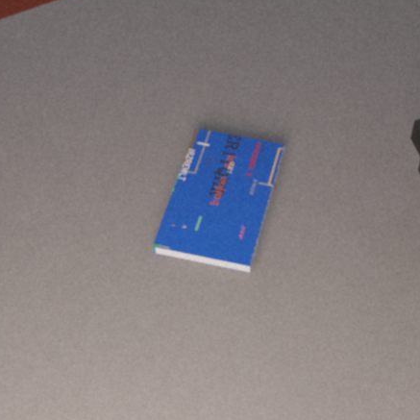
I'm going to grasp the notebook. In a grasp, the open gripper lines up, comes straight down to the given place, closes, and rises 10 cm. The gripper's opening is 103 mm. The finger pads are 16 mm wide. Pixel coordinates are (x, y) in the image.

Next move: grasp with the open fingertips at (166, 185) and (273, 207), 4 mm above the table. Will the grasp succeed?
Yes.
